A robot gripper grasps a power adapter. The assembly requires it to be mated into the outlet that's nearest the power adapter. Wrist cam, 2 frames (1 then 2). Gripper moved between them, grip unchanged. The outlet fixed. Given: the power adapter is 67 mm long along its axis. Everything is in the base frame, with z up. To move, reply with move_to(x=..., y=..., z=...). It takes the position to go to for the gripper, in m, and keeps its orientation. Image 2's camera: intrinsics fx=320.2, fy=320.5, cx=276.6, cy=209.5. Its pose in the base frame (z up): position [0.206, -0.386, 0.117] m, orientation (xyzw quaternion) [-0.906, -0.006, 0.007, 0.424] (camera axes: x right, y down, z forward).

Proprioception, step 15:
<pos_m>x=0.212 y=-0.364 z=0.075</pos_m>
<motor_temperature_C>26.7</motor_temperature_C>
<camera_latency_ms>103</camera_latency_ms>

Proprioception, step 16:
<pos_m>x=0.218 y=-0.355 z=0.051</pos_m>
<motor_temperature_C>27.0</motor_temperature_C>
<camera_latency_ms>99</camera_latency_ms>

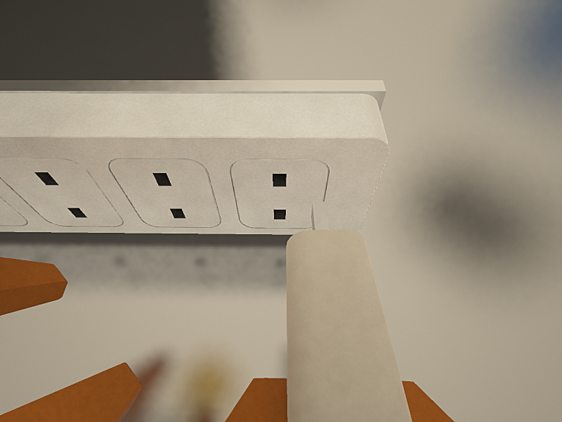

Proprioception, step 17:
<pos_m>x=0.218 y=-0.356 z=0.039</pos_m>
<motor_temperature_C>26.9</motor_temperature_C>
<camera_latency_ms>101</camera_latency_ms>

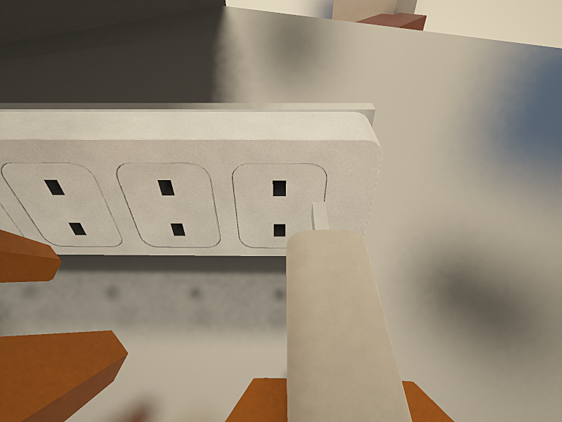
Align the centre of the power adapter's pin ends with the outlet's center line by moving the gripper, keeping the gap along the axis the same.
move_to(x=0.205, y=-0.356, z=0.032)
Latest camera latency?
101 ms
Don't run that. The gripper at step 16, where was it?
x=0.218 y=-0.355 z=0.051
